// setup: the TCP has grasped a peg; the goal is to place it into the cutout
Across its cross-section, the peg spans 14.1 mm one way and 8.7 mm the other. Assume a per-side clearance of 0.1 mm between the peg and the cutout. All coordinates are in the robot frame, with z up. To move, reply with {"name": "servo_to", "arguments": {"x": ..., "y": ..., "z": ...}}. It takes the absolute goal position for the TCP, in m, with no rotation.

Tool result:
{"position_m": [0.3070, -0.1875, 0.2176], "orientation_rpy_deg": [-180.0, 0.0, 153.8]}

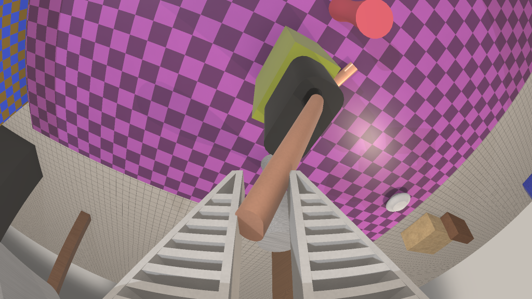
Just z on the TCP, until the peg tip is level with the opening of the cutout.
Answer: {"name": "servo_to", "arguments": {"x": 0.3070, "y": -0.1875, "z": 0.2141}}
